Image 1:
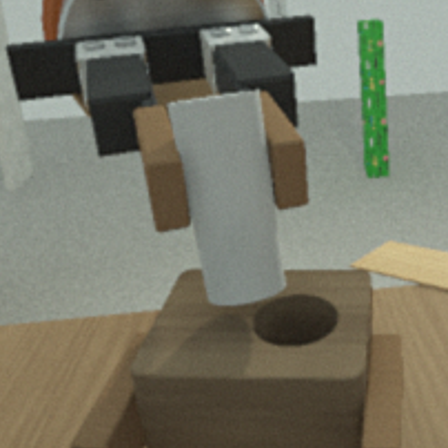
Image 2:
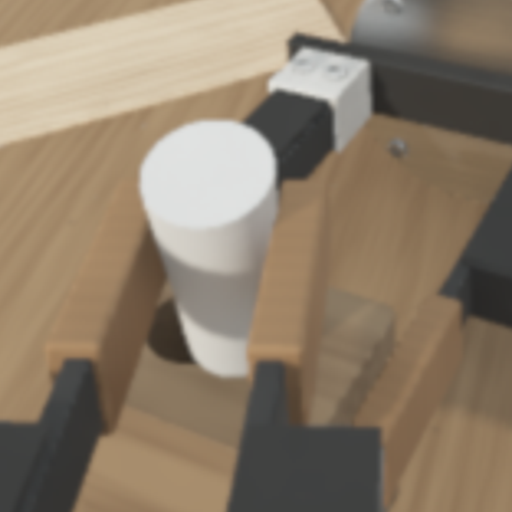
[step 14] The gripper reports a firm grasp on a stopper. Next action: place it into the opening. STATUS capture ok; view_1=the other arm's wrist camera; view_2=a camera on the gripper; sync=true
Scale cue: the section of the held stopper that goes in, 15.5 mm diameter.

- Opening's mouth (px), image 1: (295, 319)
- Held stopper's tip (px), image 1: (247, 291)
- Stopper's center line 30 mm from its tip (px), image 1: (220, 134)
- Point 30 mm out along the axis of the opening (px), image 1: (283, 174)
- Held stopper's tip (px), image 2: (239, 329)
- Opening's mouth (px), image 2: (198, 324)
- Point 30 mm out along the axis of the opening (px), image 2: (179, 160)
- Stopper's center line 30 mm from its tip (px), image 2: (214, 205)
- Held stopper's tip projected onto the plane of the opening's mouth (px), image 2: (241, 353)
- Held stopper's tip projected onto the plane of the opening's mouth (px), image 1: (249, 311)
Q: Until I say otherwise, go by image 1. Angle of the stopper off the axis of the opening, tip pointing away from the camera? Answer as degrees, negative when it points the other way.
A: -17
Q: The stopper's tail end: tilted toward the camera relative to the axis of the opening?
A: No
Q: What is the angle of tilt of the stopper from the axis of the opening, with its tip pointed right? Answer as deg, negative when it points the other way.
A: 4
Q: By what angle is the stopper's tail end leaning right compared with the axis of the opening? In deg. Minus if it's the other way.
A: -4
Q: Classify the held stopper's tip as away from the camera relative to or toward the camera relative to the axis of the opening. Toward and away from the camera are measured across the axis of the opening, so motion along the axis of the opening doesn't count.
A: Away
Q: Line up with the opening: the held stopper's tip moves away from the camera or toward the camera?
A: Toward
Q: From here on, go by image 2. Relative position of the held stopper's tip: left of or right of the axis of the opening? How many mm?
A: Right, 5.9 mm
